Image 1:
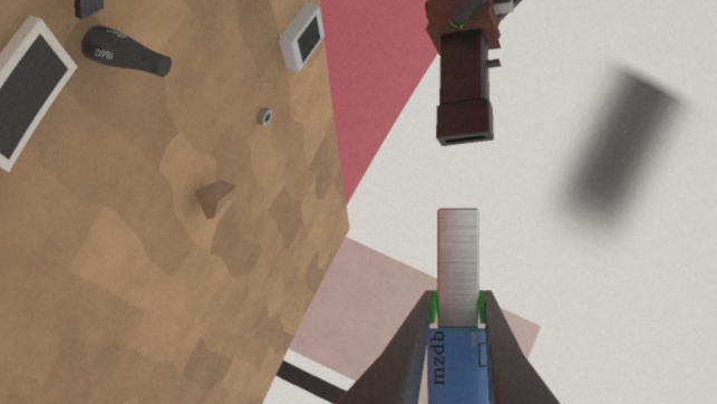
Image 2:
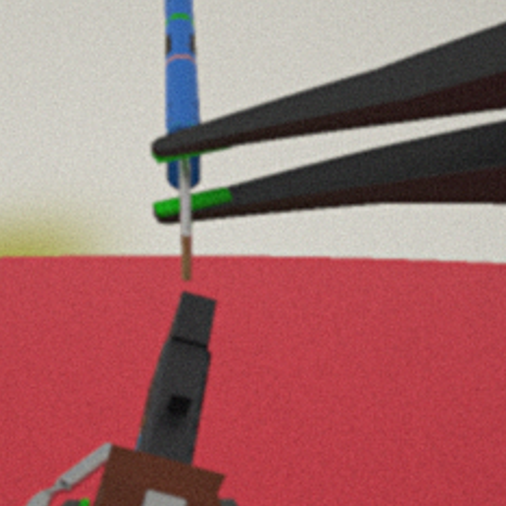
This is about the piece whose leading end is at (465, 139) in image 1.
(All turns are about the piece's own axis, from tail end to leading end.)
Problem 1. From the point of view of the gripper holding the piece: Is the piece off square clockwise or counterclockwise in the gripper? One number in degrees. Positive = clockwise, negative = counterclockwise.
+14
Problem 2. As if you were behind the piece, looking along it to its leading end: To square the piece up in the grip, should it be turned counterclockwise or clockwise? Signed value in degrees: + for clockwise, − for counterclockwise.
-14
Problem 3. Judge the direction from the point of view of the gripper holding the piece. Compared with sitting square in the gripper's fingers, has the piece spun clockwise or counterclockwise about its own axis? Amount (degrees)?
Clockwise, 14°
